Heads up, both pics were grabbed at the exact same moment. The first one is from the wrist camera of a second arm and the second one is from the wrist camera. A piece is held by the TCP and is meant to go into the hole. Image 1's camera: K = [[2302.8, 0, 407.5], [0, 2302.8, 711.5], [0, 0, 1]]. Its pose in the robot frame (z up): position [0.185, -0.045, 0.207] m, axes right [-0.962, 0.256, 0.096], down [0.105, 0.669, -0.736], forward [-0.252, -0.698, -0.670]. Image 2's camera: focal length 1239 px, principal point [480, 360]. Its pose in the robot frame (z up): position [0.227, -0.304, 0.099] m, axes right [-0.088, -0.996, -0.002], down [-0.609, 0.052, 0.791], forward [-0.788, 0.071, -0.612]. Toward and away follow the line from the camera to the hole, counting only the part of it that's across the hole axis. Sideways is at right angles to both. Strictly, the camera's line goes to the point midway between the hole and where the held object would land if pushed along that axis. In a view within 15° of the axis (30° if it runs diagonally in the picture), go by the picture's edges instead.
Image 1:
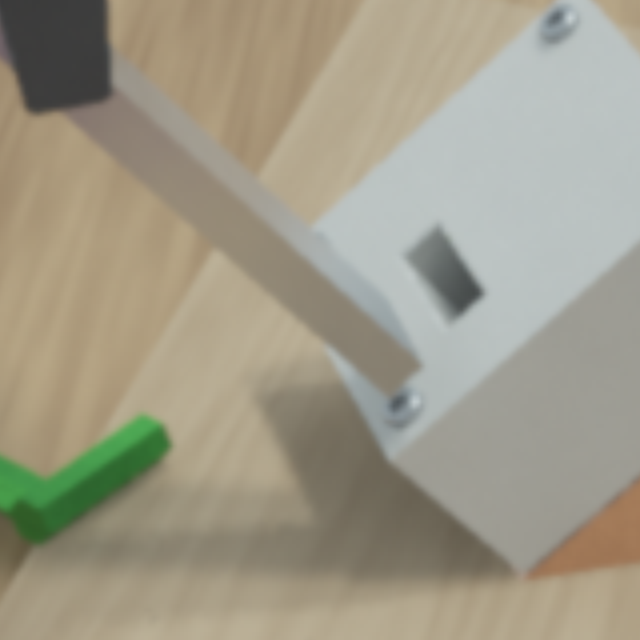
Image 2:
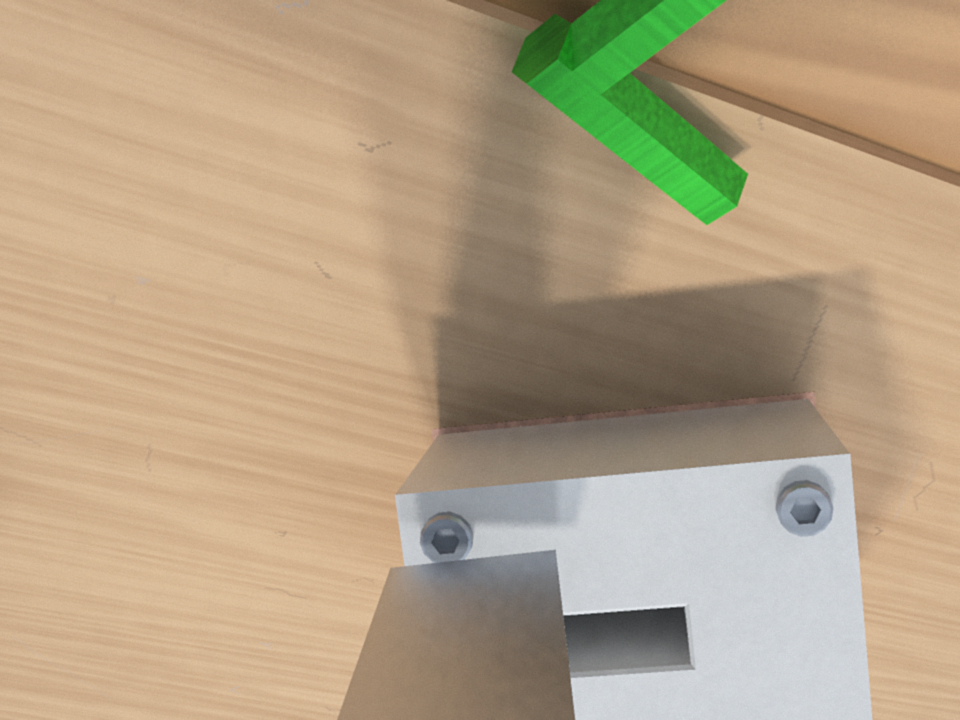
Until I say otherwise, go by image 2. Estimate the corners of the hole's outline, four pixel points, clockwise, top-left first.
[522, 619], [685, 607], [691, 665], [529, 677]
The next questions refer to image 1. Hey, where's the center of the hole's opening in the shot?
[441, 274]
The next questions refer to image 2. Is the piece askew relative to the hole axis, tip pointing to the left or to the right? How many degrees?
5 deg left
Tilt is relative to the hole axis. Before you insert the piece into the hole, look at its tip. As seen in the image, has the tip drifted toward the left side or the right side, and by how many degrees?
The left side, 5 degrees
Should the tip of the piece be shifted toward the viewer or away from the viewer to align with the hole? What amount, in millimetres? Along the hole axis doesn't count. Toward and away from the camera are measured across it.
5.8 mm away
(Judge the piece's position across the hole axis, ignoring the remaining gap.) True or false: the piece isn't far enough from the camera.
True
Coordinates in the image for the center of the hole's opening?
[606, 642]
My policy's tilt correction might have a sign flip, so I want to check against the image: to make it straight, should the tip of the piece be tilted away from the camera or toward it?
The tip should be tilted toward the camera.
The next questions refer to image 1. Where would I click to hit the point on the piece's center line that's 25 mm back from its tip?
[264, 237]
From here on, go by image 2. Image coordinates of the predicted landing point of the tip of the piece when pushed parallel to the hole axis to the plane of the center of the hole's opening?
[483, 567]
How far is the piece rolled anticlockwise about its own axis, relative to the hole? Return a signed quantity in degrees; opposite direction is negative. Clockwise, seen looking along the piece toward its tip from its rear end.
0
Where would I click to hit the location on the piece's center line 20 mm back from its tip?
[469, 651]
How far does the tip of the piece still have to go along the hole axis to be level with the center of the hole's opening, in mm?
6.9 mm
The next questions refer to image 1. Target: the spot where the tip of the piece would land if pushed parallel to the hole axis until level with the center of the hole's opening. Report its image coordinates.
[418, 375]
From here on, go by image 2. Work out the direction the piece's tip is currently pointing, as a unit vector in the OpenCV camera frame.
[0.03, -0.12, 0.99]
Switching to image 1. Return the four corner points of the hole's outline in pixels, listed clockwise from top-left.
[400, 255], [436, 222], [484, 293], [445, 327]
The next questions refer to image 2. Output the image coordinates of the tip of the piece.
[476, 587]
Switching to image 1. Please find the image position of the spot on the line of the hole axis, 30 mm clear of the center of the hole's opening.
[309, 146]
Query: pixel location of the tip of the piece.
[388, 348]
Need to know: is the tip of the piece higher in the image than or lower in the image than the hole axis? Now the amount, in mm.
12.1 mm lower
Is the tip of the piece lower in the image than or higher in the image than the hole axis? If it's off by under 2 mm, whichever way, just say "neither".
Lower
